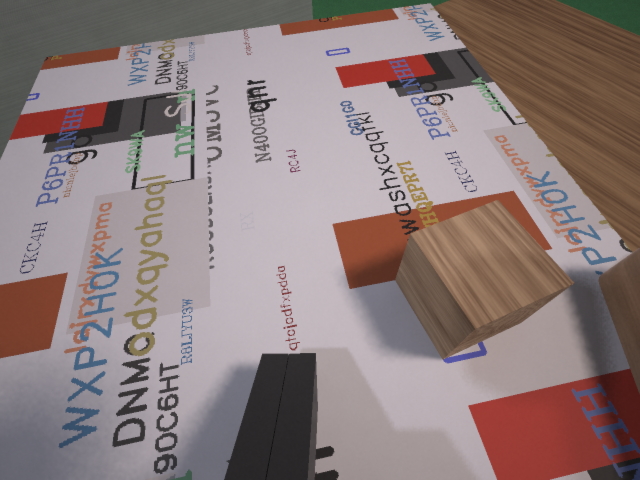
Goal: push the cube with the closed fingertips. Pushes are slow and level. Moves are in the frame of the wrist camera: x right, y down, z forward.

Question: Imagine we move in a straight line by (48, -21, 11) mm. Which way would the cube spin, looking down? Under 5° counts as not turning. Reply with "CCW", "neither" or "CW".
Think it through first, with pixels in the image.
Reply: The push goes from (290, 380) to (437, 303).
In the image, it goes mostly right.
The center of mass is at (469, 281). Projected to the push's height, it's at (465, 286).
The push's line passes through the center of mass.
Pushing right, through the center of mass, slides it with almost no turn.
Answer: neither
